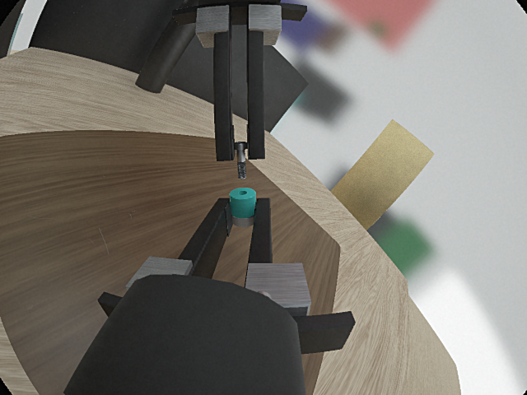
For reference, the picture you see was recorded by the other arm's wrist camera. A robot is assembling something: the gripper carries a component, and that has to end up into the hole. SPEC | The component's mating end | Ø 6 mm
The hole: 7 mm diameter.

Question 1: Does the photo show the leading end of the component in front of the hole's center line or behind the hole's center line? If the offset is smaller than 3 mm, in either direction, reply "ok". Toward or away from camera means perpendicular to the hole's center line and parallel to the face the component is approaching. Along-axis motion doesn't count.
ok

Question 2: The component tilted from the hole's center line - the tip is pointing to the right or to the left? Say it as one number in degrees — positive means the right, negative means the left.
0.0
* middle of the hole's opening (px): (242, 192)
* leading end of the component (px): (242, 177)
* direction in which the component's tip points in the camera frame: [0.00, 0.88, 0.48]

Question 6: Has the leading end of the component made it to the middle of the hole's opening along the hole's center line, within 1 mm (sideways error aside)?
no
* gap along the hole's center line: 11.3 mm
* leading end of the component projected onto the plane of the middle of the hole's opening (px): (243, 191)
